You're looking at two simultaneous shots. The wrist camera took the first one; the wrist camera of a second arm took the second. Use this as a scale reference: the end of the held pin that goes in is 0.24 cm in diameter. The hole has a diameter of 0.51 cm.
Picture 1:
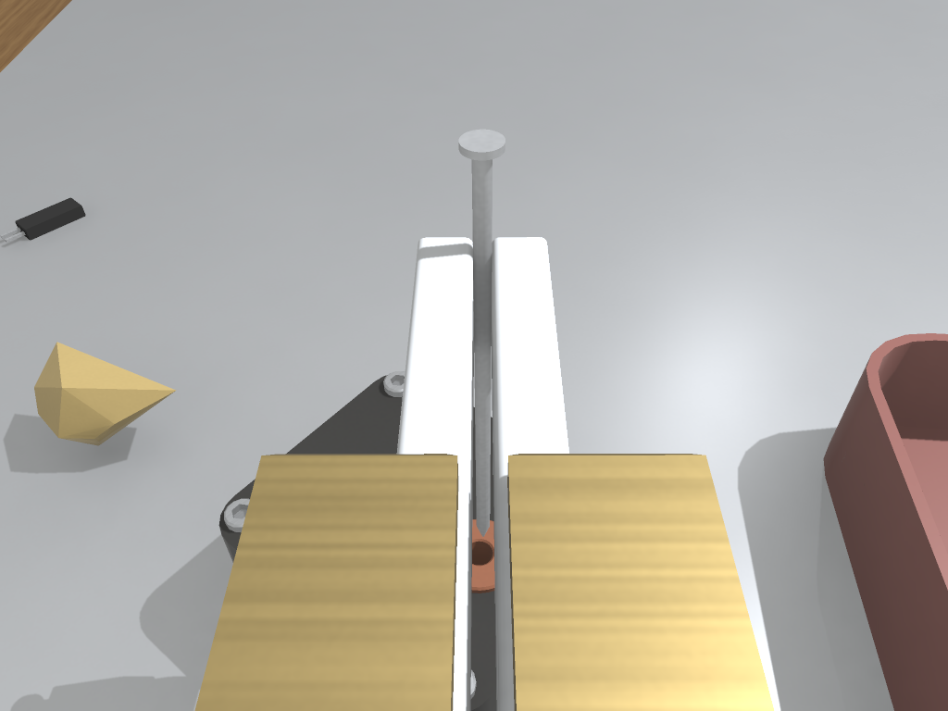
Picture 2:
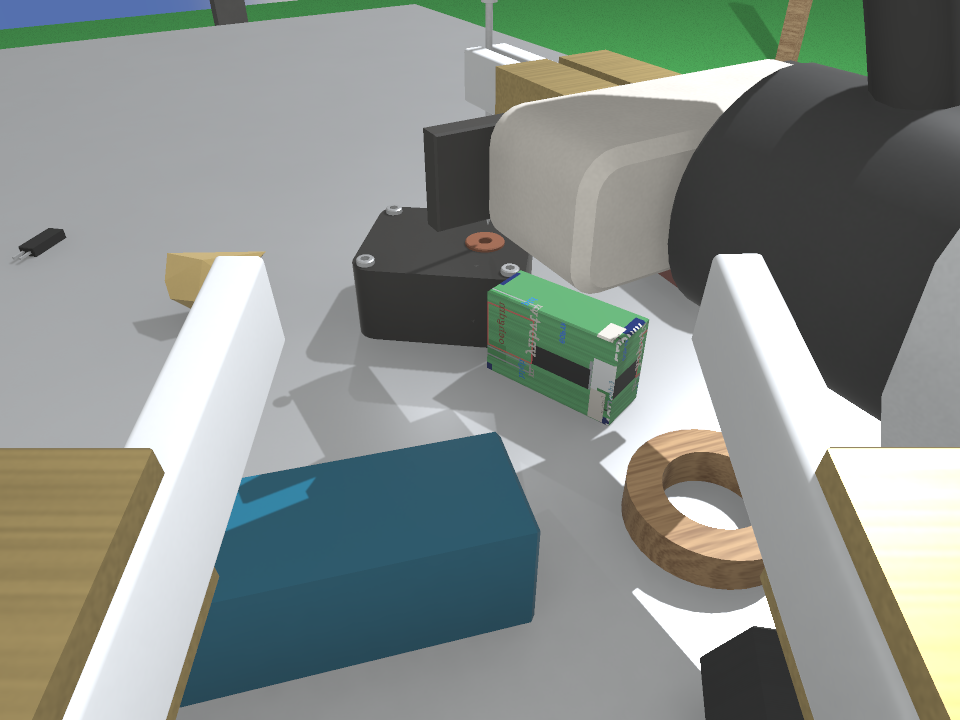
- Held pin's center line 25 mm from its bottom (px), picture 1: (482, 445)
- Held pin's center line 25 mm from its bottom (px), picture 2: (488, 159)
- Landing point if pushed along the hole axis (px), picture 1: (483, 557)
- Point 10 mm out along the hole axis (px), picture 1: (478, 520)
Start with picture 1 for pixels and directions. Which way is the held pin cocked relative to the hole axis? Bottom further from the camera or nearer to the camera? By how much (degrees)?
0°
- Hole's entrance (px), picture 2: (484, 240)
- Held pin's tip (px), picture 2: (488, 224)
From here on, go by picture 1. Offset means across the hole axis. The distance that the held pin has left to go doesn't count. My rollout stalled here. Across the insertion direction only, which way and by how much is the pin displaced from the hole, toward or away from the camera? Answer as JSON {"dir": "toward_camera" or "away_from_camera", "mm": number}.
{"dir": "toward_camera", "mm": 1.1}
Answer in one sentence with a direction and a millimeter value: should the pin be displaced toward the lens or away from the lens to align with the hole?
It should be displaced 1.1 mm away from the lens.
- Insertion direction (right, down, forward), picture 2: [0.00, 0.80, 0.59]
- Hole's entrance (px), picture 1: (479, 552)
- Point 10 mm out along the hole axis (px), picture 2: (484, 216)
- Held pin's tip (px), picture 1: (483, 536)
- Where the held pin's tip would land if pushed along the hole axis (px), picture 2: (488, 240)
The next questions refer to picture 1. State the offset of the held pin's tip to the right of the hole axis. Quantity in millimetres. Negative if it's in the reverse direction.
0.8
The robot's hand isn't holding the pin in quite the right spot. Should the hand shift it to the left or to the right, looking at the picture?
It should shift it to the left.
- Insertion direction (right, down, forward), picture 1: [0.01, 0.72, 0.69]
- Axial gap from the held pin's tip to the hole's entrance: 6.9 mm
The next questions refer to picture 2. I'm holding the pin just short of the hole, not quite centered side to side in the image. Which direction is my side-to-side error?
Rightward.
